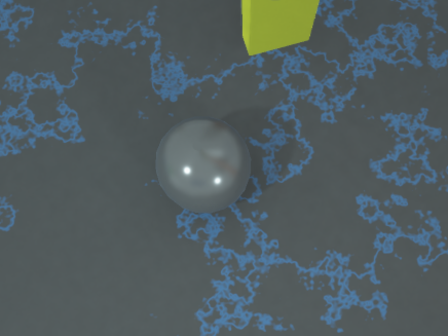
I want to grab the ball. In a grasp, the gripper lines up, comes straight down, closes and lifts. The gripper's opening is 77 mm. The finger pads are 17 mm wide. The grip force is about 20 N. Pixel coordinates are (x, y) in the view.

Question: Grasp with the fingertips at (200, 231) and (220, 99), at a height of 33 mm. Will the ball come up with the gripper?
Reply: Yes
